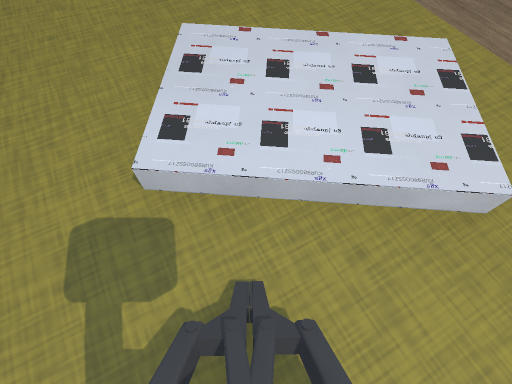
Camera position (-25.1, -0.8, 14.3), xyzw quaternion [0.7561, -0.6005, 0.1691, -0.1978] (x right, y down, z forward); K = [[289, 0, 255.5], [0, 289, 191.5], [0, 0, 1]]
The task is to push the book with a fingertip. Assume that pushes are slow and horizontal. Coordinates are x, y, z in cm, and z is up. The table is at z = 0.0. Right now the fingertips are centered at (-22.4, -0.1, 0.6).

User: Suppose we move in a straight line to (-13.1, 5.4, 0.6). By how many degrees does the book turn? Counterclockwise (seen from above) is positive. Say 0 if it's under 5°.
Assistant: -24

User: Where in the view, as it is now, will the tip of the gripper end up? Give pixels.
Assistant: (199, 121)

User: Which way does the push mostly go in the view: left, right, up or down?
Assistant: up

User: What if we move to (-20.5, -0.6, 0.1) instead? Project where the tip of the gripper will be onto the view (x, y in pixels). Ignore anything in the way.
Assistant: (268, 254)

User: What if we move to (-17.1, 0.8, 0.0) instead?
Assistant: (256, 193)
